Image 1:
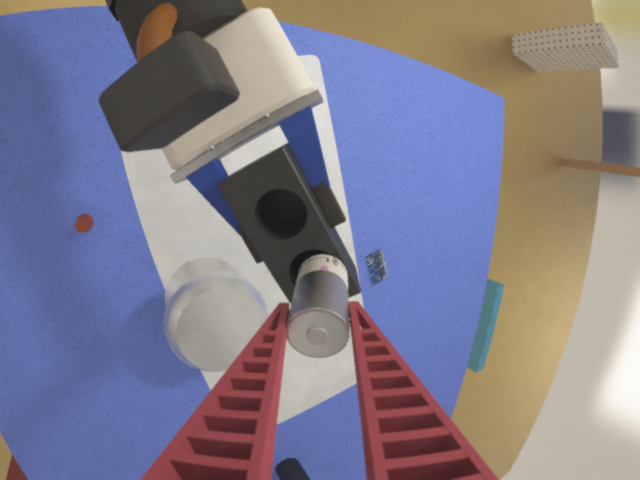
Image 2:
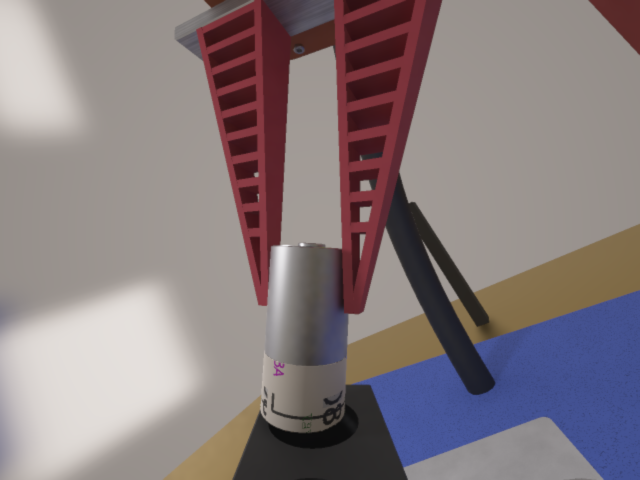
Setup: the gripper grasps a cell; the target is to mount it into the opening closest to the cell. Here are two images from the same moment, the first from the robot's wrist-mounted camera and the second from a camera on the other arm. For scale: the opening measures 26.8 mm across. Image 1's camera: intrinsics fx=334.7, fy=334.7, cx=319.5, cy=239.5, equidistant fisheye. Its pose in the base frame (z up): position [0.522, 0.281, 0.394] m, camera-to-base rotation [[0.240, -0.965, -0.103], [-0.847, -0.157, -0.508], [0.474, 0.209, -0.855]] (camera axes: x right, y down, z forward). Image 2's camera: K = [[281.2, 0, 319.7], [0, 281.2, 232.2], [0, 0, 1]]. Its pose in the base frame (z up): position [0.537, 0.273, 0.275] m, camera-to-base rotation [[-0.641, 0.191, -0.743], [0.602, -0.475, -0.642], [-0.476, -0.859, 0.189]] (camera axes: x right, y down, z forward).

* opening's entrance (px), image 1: [314, 272]
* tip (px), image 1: [322, 276]
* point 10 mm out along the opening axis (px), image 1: [313, 281]
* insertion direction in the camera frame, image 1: [0.00, -0.37, 0.93]
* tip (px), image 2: [302, 407]
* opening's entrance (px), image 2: [313, 418]
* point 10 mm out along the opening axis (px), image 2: [313, 383]
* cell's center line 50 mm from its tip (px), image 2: [311, 247]
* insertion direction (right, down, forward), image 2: [0.00, 1.00, -0.09]
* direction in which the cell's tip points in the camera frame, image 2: [-0.05, 1.00, -0.08]
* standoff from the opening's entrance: 1.3 mm
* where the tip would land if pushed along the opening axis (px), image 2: [302, 411]
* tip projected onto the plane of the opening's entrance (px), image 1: [322, 275]
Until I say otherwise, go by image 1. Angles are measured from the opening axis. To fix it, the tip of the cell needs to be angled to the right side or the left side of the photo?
It needs to be angled to the left side.
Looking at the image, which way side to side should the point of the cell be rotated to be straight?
Left
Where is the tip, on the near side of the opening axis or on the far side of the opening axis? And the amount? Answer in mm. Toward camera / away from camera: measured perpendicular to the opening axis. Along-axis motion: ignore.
far side, 1.6 mm
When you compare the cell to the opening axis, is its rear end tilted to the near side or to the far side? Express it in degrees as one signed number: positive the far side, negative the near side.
+1
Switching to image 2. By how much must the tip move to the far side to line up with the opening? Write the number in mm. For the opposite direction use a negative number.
-3.8
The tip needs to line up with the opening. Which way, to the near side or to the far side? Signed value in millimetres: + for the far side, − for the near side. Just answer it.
-3.8
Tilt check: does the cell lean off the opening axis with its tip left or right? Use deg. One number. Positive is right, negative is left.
-3
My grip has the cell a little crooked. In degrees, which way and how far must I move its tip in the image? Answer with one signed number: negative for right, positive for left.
-3°
